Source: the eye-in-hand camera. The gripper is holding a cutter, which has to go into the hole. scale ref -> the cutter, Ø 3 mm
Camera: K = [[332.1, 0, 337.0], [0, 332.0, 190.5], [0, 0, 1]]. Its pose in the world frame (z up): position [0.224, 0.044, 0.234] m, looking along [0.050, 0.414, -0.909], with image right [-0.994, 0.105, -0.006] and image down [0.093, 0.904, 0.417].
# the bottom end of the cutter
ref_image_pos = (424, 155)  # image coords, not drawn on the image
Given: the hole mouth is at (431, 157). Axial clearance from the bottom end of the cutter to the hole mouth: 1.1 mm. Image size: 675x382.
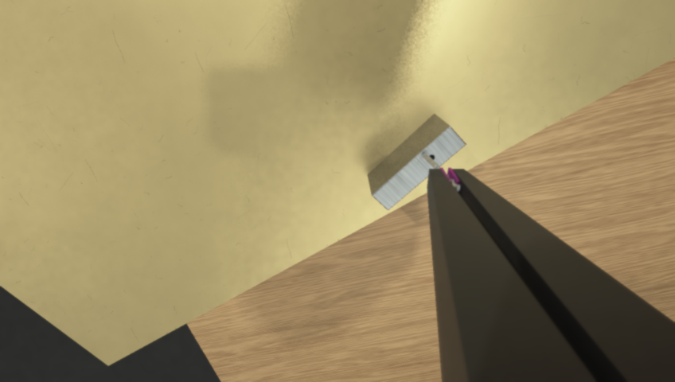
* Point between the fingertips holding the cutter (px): (443, 176)
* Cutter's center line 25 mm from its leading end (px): (436, 167)
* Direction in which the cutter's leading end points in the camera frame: [-0.02, -0.36, 0.93]
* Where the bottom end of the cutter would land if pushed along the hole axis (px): (424, 154)

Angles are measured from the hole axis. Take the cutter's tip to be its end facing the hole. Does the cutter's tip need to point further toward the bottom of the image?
No

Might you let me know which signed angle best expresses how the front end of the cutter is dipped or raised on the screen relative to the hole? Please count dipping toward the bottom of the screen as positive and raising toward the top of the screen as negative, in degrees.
+4°

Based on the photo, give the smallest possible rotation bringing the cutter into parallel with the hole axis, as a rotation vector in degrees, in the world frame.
[-4, 2, 0]

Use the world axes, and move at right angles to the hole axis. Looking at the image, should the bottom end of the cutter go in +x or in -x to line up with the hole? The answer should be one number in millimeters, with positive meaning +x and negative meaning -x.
-5

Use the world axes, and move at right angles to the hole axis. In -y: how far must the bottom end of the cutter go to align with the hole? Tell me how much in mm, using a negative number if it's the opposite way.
-2

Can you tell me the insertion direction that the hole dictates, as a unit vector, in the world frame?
[0.00, 0.00, -1.00]
